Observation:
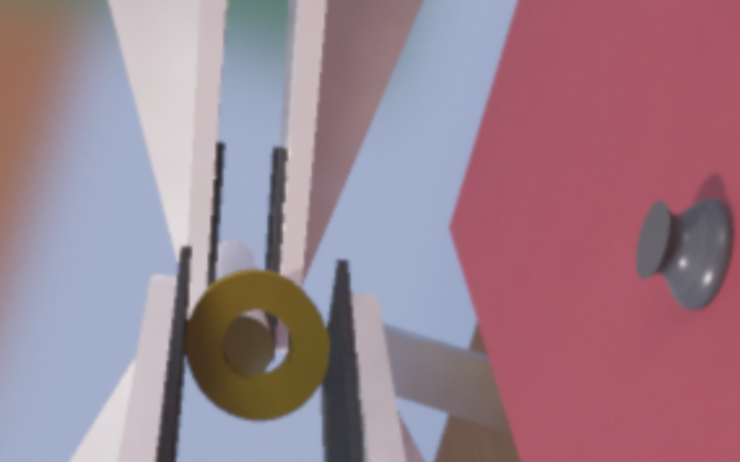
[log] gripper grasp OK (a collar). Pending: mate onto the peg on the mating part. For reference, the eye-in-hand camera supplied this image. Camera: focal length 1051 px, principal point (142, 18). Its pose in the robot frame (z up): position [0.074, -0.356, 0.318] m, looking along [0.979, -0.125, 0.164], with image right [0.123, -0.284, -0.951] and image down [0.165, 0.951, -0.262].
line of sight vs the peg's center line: 9 degrees
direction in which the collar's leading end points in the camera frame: [0.07, 0.15, 0.99]

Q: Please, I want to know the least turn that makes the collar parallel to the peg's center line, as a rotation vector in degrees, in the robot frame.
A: [0, 0, 0]
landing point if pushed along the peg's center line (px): (255, 338)
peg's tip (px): (243, 347)

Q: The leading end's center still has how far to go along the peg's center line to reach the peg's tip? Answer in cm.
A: Unclear from nearly end-on: about 0 to 0.2 cm. A look from the side would help.

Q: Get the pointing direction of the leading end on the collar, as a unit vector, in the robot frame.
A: [1.00, 0.00, 0.06]

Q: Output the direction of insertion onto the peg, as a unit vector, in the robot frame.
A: [1.00, 0.00, 0.05]
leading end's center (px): (255, 339)

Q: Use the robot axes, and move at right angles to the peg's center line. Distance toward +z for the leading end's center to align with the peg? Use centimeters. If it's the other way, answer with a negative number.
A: +0.1
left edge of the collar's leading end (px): (186, 338)
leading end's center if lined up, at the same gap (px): (243, 347)

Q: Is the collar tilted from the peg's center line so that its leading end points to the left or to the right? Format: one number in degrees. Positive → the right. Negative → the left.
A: 0
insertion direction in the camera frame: [0.07, 0.15, 0.99]

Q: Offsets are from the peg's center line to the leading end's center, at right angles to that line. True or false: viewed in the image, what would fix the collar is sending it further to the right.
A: False
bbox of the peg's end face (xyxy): [212, 315, 274, 379]
